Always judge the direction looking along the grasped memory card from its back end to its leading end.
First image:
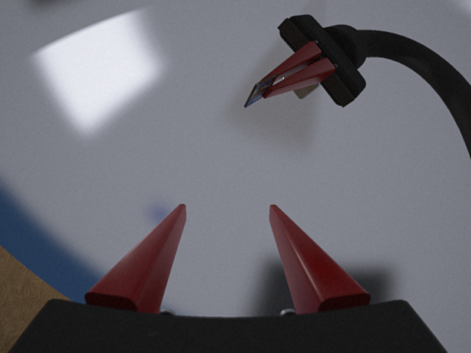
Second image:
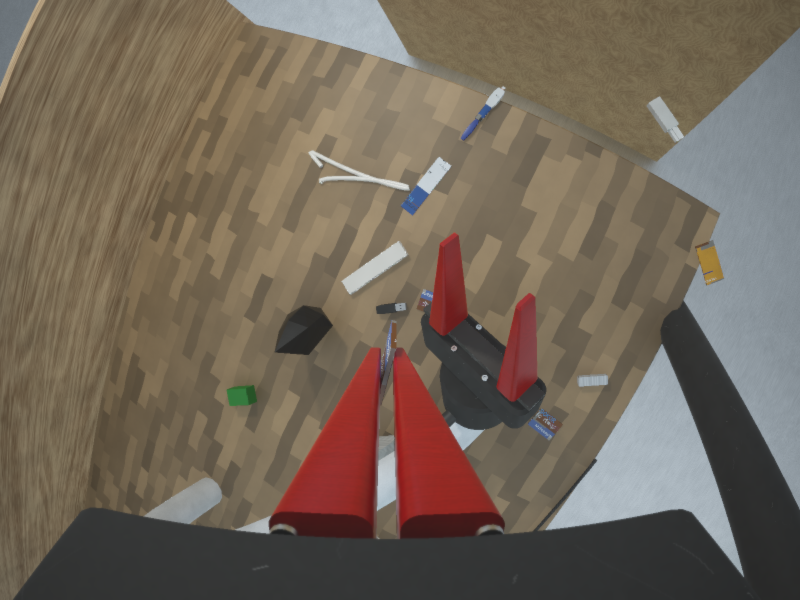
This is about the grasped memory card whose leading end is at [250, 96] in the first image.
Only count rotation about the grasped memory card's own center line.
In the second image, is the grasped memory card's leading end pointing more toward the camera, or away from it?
Away
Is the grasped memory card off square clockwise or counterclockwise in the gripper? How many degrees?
Clockwise, 12.9°
